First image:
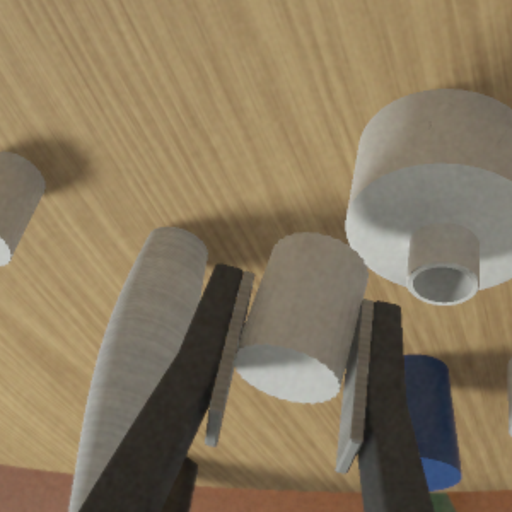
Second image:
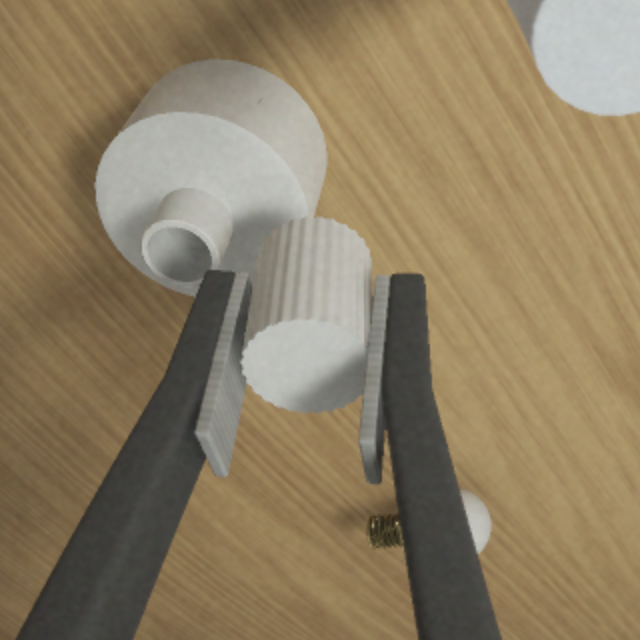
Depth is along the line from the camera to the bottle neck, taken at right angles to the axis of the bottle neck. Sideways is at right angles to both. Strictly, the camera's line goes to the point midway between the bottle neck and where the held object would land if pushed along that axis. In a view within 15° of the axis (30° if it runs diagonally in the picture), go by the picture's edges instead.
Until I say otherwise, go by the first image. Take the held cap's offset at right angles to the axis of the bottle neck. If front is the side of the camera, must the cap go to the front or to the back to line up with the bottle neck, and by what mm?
To the back, 5.1 mm.
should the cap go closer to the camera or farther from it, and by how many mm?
farther from the camera, 5.1 mm
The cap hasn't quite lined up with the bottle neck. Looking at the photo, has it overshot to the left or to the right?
It has overshot to the left.
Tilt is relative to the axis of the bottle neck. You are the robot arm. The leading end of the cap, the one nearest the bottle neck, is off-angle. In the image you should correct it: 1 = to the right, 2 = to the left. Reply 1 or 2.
2
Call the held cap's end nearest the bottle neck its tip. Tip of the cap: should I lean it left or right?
Left.
